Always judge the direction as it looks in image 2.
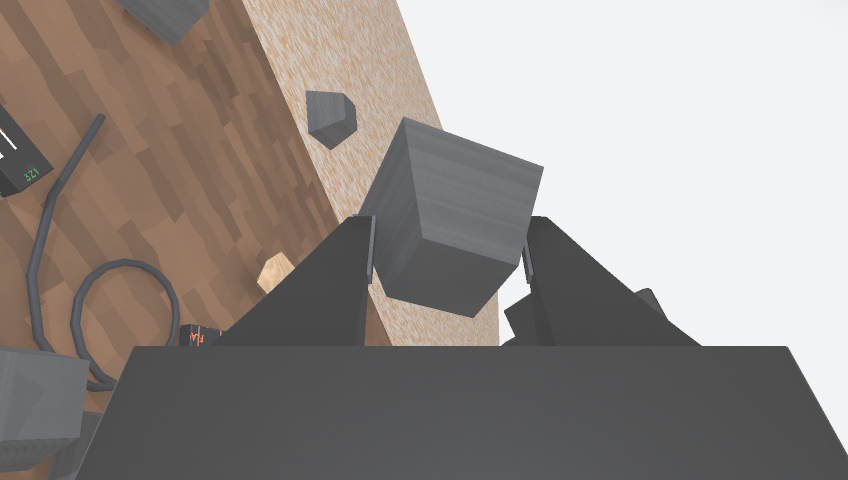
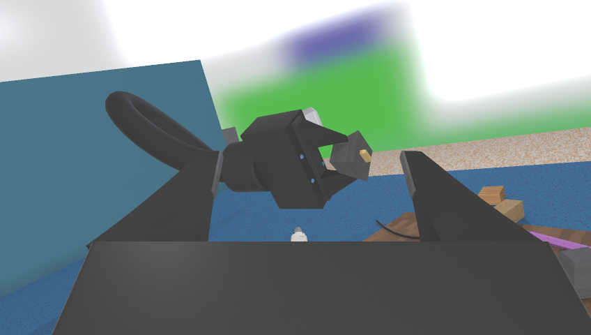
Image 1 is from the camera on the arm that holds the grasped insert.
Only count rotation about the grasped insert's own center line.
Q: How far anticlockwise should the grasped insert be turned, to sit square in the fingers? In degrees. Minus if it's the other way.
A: -23
